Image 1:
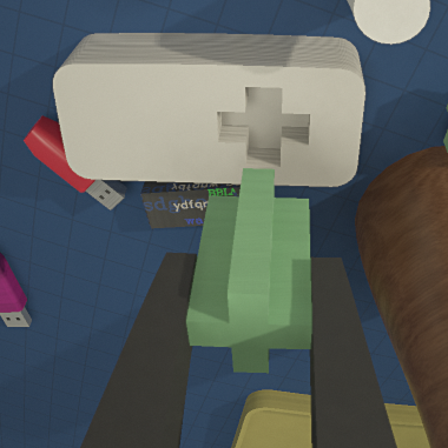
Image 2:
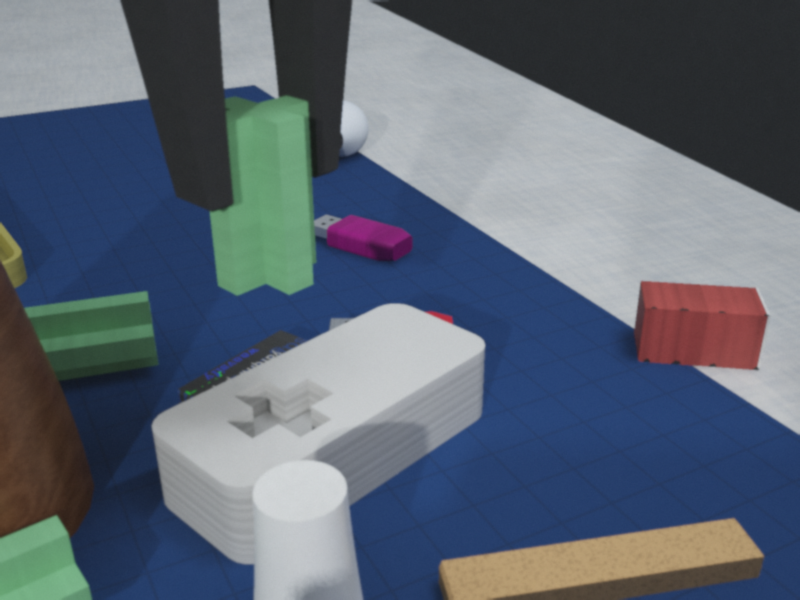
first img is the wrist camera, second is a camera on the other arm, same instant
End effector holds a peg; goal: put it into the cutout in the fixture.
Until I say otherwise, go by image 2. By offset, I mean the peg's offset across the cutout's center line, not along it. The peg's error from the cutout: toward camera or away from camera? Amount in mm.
Toward camera, 0.9 mm.
